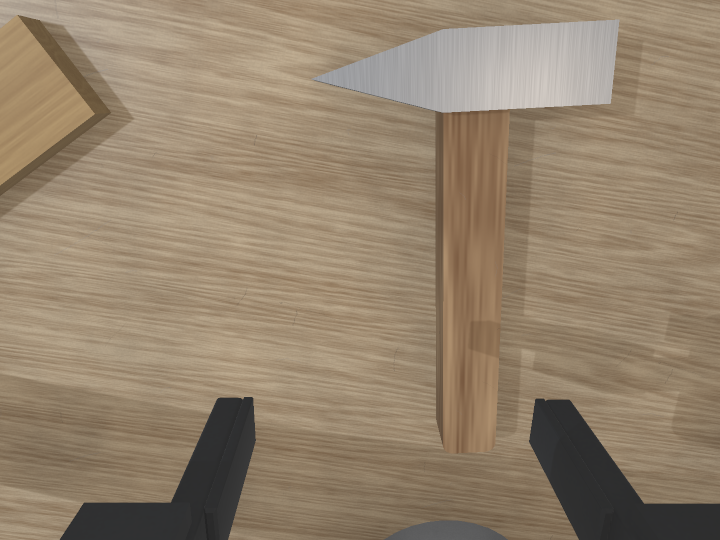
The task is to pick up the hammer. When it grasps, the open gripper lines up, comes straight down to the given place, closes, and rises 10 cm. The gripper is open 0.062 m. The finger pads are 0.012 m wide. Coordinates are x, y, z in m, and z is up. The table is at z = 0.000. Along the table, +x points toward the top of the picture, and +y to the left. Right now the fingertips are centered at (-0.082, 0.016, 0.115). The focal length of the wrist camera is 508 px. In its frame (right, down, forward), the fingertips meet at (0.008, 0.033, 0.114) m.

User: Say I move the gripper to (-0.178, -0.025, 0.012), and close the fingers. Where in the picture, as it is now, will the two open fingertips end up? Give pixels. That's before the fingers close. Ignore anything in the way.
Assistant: (393, 460) and (523, 461)

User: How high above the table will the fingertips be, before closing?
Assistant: 0.012 m

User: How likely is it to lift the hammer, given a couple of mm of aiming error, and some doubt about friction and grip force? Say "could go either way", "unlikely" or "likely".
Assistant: unlikely

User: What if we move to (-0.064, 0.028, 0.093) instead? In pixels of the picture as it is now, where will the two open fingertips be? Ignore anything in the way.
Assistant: (218, 306) and (463, 308)

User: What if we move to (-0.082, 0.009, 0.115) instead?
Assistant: (288, 418) and (563, 419)
